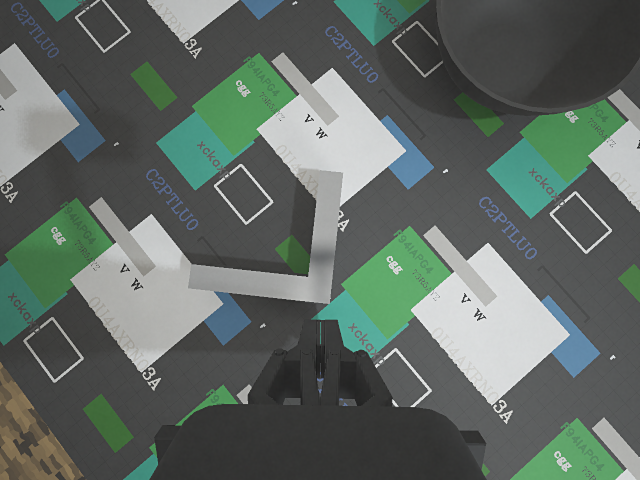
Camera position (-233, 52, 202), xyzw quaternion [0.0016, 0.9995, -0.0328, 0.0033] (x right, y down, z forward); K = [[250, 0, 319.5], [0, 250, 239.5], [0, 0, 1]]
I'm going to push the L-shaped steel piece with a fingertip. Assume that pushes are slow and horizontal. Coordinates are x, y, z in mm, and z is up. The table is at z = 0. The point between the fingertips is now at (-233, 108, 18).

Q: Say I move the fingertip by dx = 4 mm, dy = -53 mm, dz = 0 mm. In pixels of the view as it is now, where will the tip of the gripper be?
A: (314, 261)

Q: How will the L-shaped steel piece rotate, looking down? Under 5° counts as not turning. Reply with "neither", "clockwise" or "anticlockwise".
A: anticlockwise

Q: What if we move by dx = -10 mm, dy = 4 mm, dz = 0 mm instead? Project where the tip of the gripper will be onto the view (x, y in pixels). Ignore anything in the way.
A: (335, 340)

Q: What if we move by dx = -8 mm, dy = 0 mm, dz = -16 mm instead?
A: (331, 328)

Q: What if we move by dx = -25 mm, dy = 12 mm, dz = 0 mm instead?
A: (356, 351)
